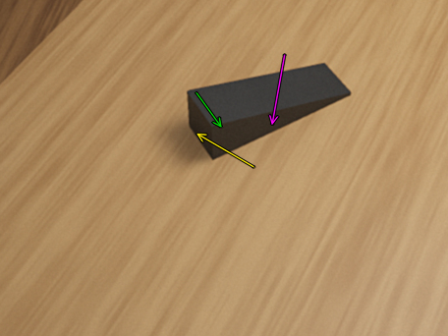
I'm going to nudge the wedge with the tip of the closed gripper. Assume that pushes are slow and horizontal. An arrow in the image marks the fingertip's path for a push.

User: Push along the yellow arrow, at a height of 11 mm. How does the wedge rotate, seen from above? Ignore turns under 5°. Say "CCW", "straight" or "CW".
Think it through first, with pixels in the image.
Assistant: The push goes from (253, 166) to (197, 134).
In the image, it goes mostly left.
The center of mass is at (252, 107).
The push's line passes below the center of mass.
Pushing left, below the center of mass, turns it clockwise.
Answer: CW
